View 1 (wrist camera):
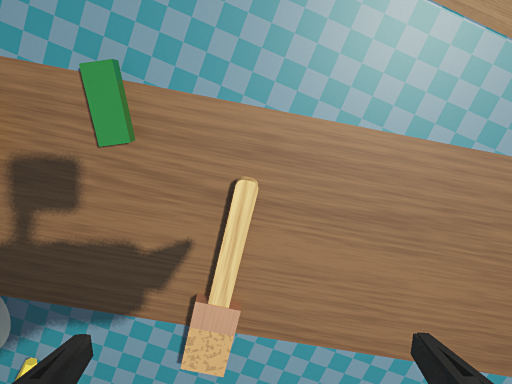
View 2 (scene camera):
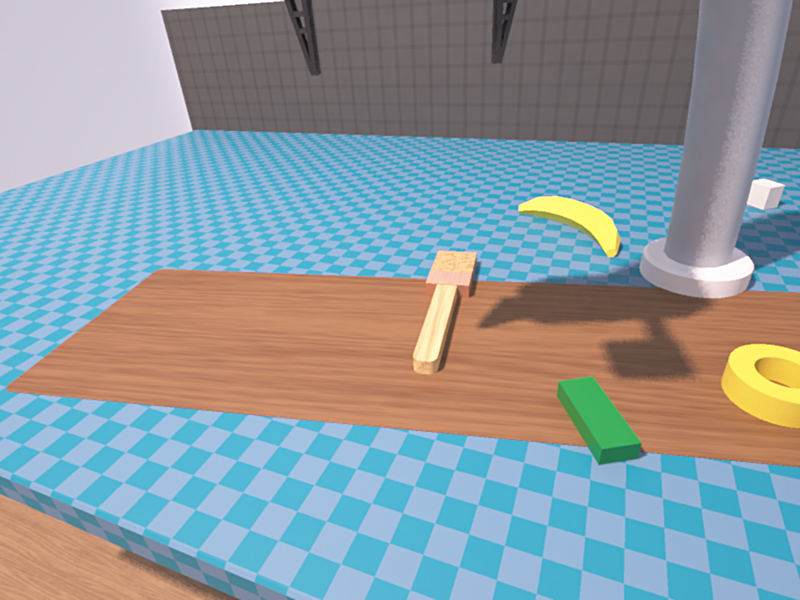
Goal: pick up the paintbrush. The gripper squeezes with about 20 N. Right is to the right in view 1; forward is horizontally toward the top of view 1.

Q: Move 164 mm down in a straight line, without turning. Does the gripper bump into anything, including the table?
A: No.
